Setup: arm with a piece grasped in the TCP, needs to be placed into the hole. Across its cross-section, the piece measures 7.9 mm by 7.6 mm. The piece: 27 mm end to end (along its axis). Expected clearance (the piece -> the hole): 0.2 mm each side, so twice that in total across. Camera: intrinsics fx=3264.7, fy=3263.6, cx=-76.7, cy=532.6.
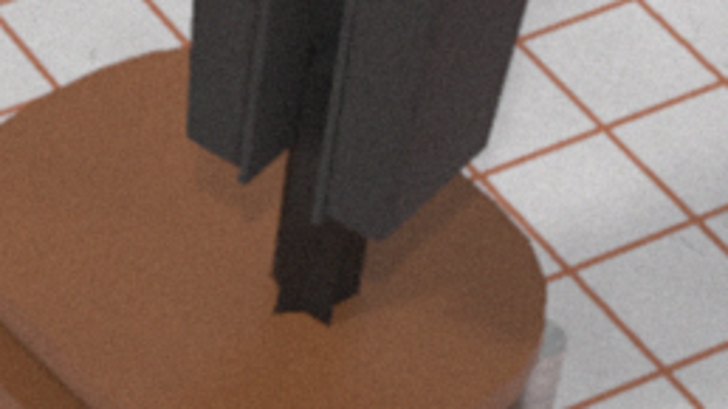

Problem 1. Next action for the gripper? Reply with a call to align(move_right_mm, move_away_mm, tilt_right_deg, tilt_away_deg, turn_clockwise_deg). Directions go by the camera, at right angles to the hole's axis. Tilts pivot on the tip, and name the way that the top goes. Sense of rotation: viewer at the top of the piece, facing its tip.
align(-0.1, -0.1, -1, 0, 0)
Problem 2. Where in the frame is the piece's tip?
(311, 291)
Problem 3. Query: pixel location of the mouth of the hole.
(310, 293)
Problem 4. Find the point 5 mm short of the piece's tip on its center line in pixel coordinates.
(317, 249)
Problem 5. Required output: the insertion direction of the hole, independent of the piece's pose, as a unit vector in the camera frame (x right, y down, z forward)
[-0.01, 0.66, 0.75]
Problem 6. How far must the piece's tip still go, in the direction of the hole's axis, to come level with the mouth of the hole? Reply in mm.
0.2 mm
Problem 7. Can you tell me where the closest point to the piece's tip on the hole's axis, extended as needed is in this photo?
(310, 291)
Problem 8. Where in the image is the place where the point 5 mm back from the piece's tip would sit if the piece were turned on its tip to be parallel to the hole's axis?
(317, 250)
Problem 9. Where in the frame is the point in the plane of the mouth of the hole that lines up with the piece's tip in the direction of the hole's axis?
(311, 292)
